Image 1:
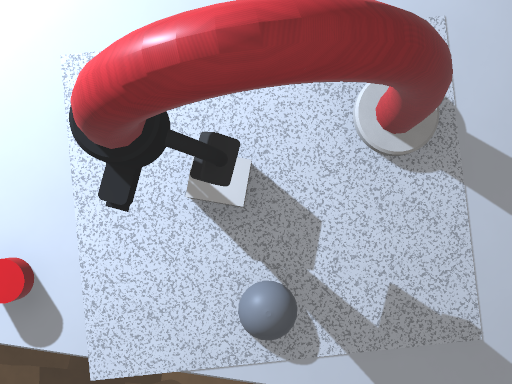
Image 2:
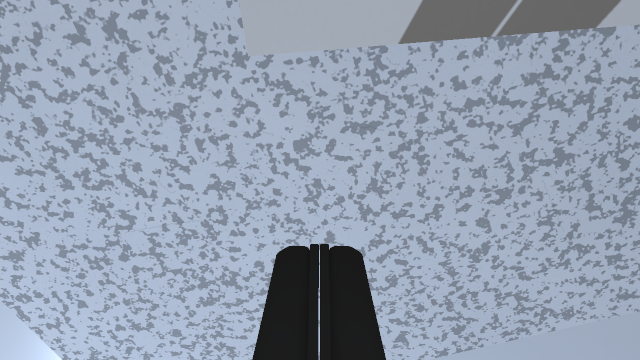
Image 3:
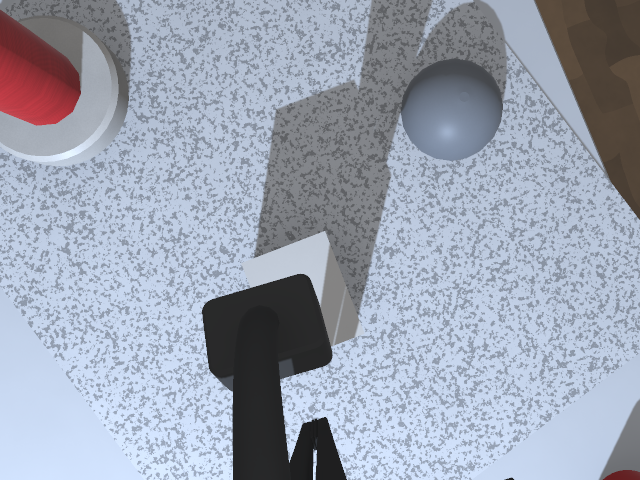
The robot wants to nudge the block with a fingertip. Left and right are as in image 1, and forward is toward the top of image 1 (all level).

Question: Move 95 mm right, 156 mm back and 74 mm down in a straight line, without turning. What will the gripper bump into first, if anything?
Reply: The block
